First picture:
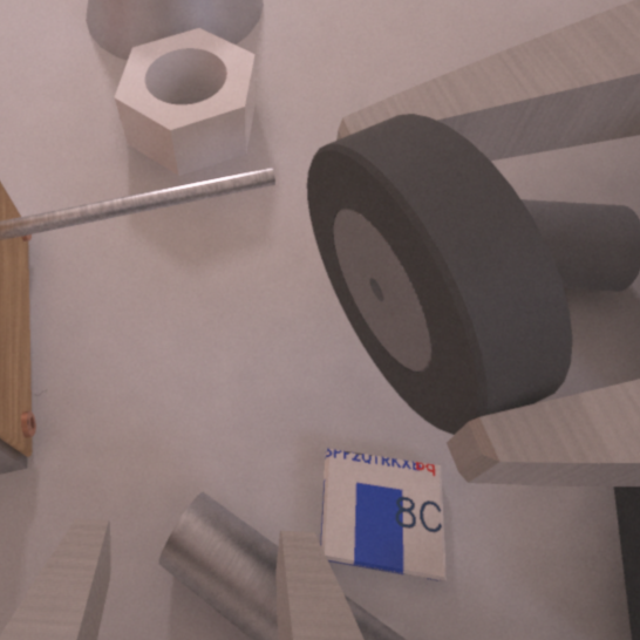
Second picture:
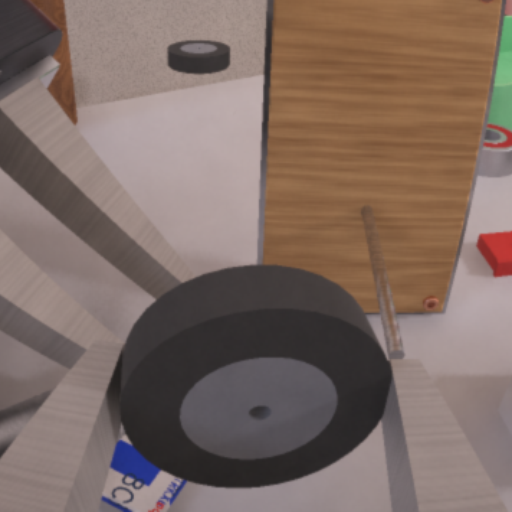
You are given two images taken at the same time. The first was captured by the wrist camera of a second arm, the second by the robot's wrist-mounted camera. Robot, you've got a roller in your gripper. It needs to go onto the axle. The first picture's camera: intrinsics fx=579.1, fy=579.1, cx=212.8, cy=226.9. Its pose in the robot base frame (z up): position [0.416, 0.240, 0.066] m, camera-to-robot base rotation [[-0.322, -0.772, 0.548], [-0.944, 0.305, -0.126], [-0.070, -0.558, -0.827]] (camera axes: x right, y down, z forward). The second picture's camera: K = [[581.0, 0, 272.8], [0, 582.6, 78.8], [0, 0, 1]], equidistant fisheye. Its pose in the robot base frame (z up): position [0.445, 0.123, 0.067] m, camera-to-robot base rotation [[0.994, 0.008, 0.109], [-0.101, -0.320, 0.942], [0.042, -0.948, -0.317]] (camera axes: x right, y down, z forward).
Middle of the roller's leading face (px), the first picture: [376, 289]
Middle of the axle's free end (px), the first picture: [273, 176]
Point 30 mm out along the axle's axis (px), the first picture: [415, 147]
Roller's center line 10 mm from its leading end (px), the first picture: [429, 265]
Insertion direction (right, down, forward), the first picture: [-0.98, 0.20, -0.05]
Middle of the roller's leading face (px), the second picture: [249, 364]
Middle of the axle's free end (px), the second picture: [396, 355]
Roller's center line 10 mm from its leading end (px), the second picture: [256, 399]
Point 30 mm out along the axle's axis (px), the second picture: [416, 465]
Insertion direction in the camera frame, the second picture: [0.03, -0.32, 0.95]
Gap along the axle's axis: 9.1 mm
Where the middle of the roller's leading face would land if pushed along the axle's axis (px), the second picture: [252, 333]
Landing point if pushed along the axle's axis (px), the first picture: [322, 301]

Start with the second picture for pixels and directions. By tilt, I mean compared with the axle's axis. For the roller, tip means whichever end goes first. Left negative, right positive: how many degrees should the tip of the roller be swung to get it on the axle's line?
12°

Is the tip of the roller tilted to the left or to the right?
The tip is tilted to the left.

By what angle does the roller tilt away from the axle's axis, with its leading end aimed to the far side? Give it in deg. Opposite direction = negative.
1

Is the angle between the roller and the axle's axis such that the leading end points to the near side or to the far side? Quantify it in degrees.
Far side, 1°

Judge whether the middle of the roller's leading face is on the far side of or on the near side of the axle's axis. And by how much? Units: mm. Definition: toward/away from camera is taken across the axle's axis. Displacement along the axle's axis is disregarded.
Near side, 10.1 mm

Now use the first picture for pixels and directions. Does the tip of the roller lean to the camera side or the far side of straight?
It leans to the camera side, by 4°.

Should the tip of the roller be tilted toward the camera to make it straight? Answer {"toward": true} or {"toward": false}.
{"toward": false}

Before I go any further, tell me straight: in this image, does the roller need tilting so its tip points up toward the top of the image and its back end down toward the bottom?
Yes

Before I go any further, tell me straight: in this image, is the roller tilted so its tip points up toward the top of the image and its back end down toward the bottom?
No
